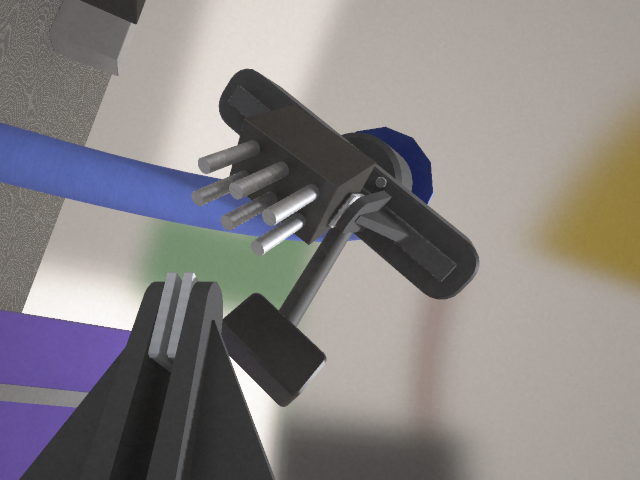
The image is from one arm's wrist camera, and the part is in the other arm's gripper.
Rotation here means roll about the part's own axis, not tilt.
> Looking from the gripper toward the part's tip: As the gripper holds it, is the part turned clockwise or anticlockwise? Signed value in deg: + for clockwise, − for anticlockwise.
4
